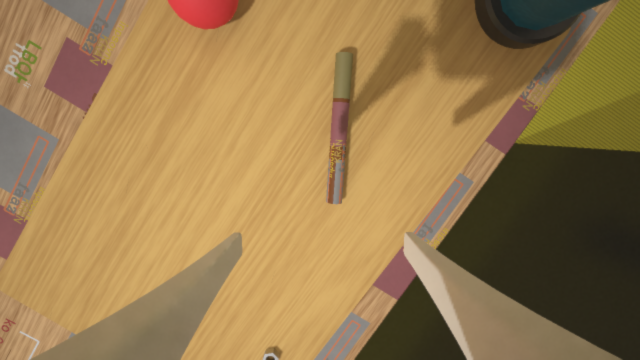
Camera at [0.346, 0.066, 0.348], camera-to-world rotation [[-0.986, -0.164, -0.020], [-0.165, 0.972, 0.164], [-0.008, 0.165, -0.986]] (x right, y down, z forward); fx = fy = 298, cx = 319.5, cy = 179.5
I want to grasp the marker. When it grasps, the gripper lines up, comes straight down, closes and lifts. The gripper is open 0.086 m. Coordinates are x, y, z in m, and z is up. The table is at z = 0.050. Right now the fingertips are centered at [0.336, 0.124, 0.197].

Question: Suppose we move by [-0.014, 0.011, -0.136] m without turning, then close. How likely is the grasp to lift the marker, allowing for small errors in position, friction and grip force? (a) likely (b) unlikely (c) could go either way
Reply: c
